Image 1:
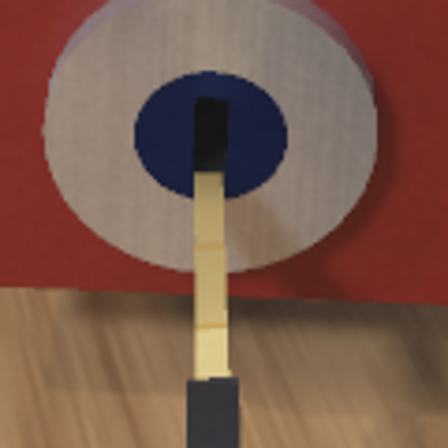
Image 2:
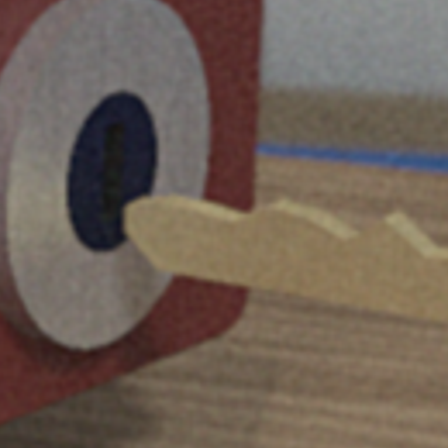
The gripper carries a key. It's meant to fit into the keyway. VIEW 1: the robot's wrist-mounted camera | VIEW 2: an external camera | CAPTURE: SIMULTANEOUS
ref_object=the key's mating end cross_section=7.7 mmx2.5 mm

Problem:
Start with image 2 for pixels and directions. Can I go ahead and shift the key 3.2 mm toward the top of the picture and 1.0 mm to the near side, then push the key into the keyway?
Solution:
Not yet. Twist the key 3° clockwise, as seen from its back end. Then make that move, and guide it straight in.
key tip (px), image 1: [208, 184]
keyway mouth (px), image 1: [210, 137]
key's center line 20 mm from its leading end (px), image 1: [211, 336]
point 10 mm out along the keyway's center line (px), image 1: [207, 206]
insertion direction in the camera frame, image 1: [0.00, -0.38, 0.92]
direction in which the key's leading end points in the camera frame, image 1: [-0.05, -0.37, 0.93]
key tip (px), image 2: [134, 215]
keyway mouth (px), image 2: [112, 172]
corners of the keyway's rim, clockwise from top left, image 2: [104, 126], [125, 120], [120, 217], [100, 224]
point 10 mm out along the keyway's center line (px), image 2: [214, 192]
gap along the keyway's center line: 2.3 mm
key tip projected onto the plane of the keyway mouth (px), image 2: [111, 211]
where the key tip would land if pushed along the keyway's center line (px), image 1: [209, 168]
